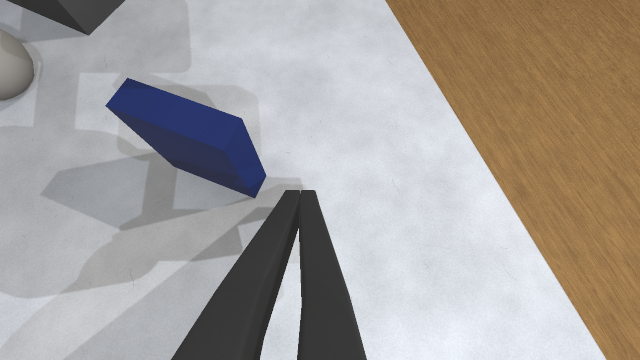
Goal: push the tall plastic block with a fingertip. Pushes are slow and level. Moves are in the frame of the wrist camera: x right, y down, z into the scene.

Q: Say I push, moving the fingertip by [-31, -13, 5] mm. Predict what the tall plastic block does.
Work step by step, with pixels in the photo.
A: The push goes from [300, 203] to [247, 179].
In the photo, it goes mostly left.
The center of mass is at [201, 147]. Projected to the push's height, it's at [214, 163].
The push's line passes through the center of mass.
Pushing left, through the center of mass, slides it with almost no turn.
Answer: It slides along with almost no turn.

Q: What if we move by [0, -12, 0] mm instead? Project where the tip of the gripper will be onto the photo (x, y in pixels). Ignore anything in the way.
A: [300, 182]

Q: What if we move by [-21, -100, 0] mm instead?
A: [263, 22]
